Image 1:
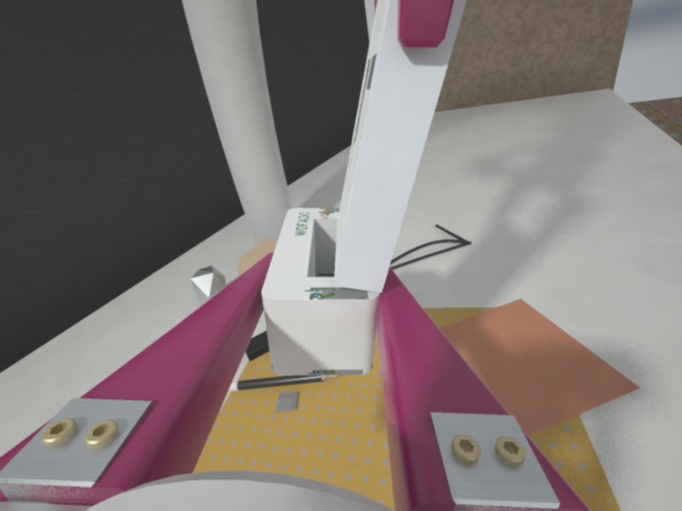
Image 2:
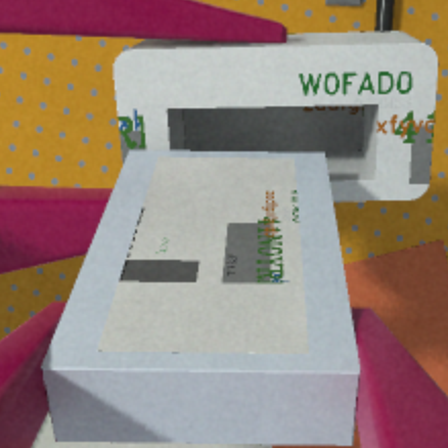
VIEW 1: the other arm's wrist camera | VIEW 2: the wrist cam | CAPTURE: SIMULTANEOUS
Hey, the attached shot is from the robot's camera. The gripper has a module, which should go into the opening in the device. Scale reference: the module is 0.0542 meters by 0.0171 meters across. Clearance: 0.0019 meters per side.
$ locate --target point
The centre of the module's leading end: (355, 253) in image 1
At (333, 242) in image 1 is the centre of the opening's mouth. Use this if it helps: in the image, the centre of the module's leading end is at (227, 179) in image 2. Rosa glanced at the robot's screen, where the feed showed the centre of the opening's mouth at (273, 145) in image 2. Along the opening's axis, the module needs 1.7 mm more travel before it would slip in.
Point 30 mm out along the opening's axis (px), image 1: (334, 179)
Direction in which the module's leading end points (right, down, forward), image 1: [-0.17, 0.86, 0.49]
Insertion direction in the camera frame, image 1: [-0.02, 0.86, 0.51]
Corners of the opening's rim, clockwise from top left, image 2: (166, 108), (378, 104), (375, 179), (172, 183)
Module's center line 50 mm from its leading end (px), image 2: (217, 268)
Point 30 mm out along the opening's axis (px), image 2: (272, 171)
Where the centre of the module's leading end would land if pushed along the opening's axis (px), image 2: (228, 178)
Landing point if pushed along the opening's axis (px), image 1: (355, 256)
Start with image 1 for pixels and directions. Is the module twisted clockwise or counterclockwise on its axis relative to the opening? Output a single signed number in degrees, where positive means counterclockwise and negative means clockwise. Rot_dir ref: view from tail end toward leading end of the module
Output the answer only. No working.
-2
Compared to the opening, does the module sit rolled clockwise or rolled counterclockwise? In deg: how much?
Clockwise, 2°
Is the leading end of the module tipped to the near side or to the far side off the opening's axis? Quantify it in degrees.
Near side, 1°
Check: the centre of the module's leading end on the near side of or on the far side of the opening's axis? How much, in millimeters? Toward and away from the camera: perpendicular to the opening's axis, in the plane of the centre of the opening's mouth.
Near side, 12.6 mm
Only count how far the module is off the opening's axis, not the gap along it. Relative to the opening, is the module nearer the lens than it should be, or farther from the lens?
Nearer
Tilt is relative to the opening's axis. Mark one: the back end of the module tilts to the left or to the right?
right
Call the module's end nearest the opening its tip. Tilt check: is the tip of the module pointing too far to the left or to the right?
left
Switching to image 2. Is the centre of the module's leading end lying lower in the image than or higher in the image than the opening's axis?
Lower
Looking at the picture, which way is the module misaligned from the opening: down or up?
Down
